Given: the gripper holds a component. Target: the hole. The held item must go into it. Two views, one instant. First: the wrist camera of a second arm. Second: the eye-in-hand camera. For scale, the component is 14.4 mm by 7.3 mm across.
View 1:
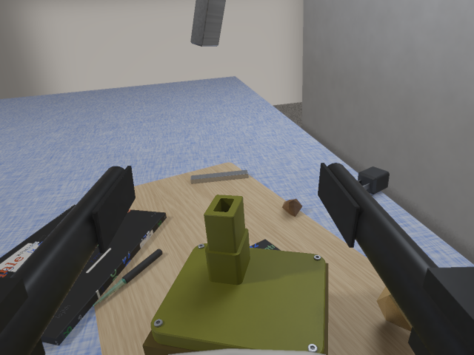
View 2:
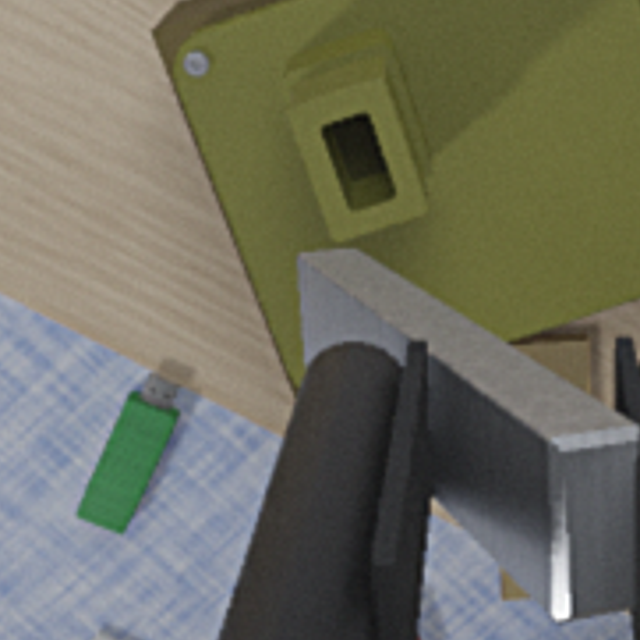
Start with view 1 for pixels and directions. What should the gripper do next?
Swing the component's back end 15 deg left and 5 deg away from the camera, pivoting on its tip. Turn it 16 deg counterclockwise, as seen from its back end. Shift the component 1.8 mm right and 3.3 mm toward the camera. Then slide it straight in.
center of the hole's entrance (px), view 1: [224, 204]
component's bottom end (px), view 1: [204, 45]
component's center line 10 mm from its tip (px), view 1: [207, 23]
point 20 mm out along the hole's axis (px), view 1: [221, 174]
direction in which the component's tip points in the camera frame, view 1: [-0.20, 0.86, 0.47]
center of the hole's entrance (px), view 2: [359, 162]
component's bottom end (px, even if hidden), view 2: [329, 308]
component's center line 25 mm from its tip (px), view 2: [386, 354]
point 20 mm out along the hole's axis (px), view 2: [359, 189]
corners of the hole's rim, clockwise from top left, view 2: [318, 126], [368, 109], [399, 197], [350, 214]
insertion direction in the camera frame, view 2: [-0.12, -0.35, 0.93]
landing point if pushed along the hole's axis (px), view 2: [338, 153]
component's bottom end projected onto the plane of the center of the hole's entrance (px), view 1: [220, 202]

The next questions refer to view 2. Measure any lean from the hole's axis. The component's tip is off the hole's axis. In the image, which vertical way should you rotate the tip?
Up

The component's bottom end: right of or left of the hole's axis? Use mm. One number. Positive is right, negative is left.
-3.4

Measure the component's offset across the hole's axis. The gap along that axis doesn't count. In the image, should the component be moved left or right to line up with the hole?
Right
